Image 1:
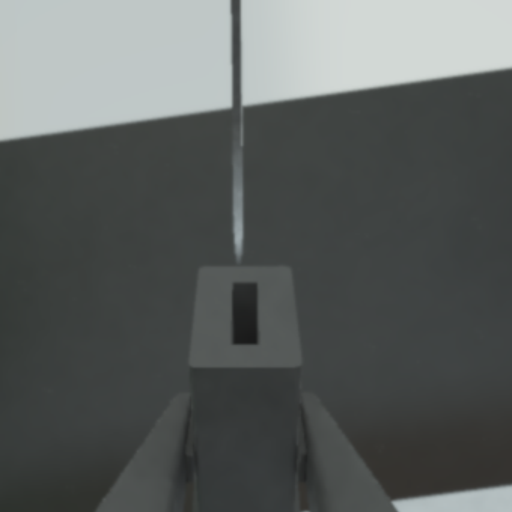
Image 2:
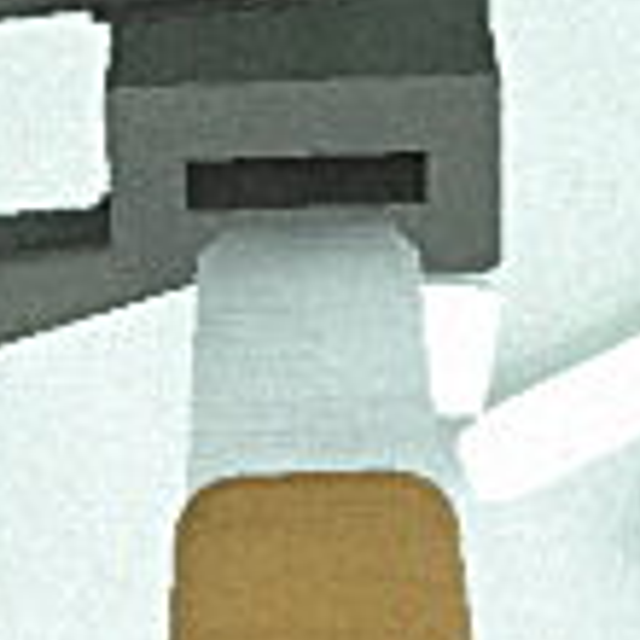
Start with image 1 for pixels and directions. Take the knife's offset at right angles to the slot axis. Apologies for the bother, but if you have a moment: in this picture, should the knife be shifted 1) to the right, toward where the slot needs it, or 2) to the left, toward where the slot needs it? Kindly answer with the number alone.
1
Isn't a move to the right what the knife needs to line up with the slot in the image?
Yes
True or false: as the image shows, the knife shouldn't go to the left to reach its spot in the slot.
True
